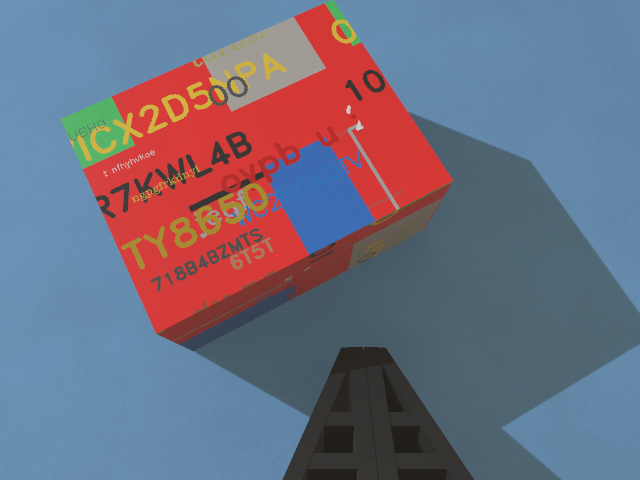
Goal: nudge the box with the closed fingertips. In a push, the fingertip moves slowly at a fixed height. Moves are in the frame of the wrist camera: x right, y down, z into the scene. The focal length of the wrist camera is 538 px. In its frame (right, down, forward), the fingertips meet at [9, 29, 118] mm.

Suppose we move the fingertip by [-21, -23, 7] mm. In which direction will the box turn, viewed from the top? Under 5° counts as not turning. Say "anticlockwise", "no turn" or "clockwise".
clockwise

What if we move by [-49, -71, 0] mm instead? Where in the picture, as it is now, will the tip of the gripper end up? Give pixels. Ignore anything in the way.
[138, 49]

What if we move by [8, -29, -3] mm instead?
[399, 240]
